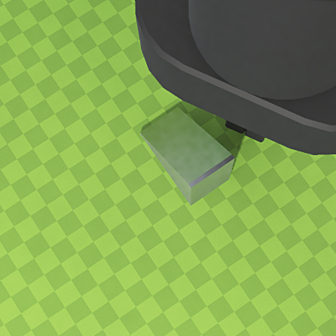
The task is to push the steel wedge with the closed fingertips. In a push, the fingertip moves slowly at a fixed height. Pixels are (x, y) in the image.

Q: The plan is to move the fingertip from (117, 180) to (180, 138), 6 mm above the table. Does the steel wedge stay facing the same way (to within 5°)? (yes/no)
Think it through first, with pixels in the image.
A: In the image, it goes mostly right.
The center of mass is at (191, 159). Projected to the push's height, it's at (191, 164).
The push's line passes above the center of mass.
Pushing right, above the center of mass, turns it clockwise.
Answer: no
